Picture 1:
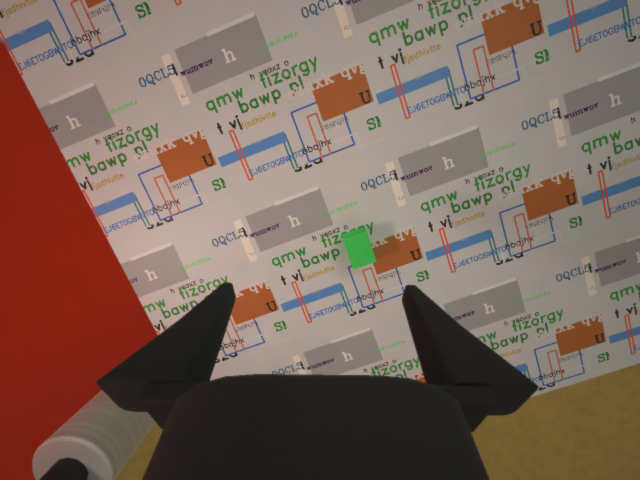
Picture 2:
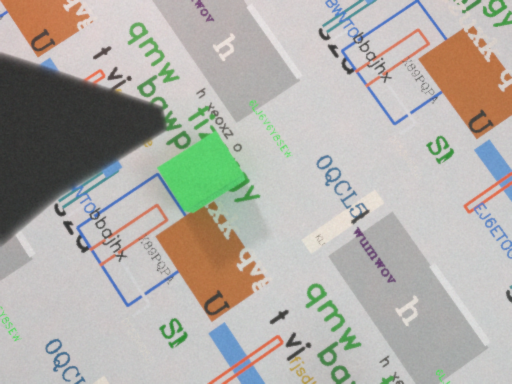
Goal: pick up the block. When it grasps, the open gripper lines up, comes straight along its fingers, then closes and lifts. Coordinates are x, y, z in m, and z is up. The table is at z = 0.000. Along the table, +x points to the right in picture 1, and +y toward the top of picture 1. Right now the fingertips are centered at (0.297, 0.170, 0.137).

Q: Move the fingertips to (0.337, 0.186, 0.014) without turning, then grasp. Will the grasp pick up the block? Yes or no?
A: Yes

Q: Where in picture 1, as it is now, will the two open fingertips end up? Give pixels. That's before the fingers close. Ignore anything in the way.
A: (315, 227) and (405, 228)

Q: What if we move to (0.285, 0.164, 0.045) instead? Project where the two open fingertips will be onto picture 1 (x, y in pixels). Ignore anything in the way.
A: (254, 257) and (354, 258)

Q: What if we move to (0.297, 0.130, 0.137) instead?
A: (238, 361) and (399, 363)
